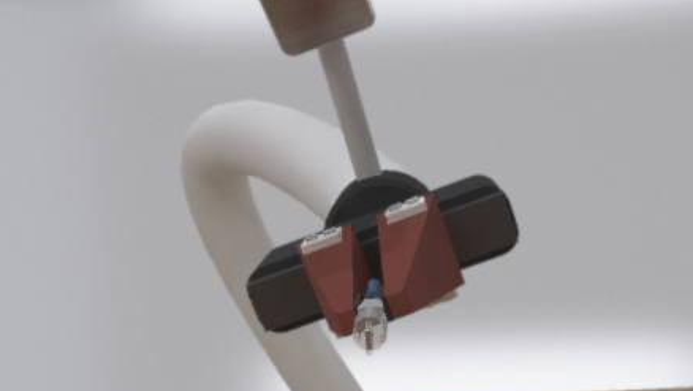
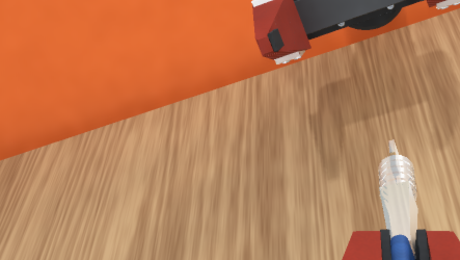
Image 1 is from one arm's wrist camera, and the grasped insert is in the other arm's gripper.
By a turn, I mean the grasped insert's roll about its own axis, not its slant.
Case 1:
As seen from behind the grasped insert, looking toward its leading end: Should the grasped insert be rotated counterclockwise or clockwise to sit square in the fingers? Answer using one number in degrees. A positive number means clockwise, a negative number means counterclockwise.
+17
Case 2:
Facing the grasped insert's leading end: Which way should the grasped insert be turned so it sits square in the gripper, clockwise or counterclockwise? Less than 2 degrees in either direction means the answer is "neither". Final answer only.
Counterclockwise
